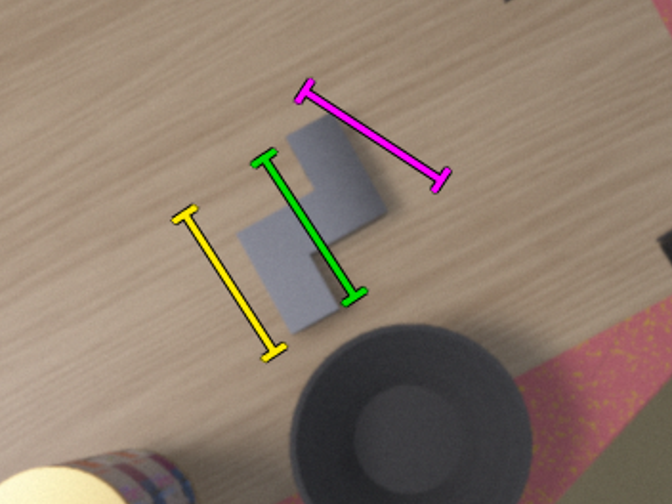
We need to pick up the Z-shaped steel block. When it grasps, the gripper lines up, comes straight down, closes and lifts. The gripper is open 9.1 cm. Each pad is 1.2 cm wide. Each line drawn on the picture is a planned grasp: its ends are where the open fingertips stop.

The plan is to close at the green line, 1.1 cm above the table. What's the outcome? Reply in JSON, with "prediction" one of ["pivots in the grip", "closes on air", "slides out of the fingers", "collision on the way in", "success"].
{"prediction": "success"}
